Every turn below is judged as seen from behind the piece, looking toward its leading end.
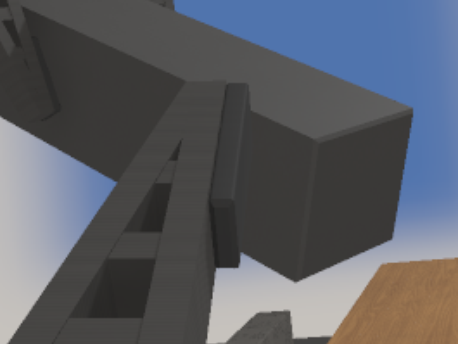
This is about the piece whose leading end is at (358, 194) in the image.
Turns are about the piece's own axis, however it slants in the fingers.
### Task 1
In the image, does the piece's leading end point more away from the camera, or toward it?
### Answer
toward
